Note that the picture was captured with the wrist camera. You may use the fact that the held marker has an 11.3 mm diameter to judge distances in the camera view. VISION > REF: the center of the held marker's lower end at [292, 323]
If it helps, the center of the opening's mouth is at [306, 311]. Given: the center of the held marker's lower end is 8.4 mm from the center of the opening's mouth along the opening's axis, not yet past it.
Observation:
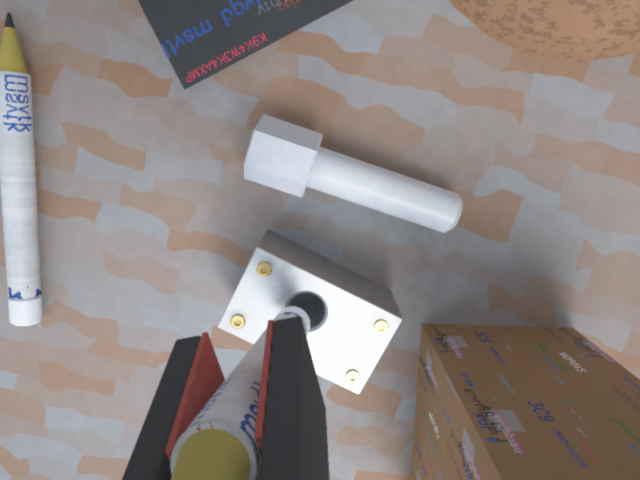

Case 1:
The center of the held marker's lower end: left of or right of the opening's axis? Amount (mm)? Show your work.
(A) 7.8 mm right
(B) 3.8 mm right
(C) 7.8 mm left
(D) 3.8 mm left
Leading end at [292, 323], opening at [306, 311]
Gap along the axis ≈ 8.4 mm
Pushed straight in, it lands at [294, 314]
Its miss has a component of 11.5 px left
Scale that way ≈ 3.01 px/mm
Offset = 11.5 / 3.01 = 3.8 mm
=> D
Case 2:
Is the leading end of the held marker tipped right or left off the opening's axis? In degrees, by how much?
right, 4°
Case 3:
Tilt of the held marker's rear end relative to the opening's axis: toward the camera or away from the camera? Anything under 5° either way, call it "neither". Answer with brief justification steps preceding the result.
If it were straight, the held marker would be seen about 22° from end-on
It's seen about 13° from end-on
Its rear end leans 22 - 13 = 9° toward the camera, so its leading end points away from the camera
=> toward
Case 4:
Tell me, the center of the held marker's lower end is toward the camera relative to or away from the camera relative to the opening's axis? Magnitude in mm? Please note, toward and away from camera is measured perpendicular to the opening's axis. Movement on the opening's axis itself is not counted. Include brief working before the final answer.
Leading end at [292, 323], opening at [306, 311]
Gap along the axis ≈ 8.4 mm
Pushed straight in, it lands at [294, 314]
Its miss has a component of 3.9 px away from the camera
Scale that way ≈ 2.85 px/mm
Offset = 3.9 / 2.85 = 1.4 mm
=> away, 1.4 mm
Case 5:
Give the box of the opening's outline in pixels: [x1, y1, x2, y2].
[286, 293, 325, 329]
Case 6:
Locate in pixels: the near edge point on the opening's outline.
[308, 293]
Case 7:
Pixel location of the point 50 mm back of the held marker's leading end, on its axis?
[267, 368]
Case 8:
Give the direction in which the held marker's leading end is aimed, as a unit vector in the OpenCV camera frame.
[0.05, -0.03, 1.00]
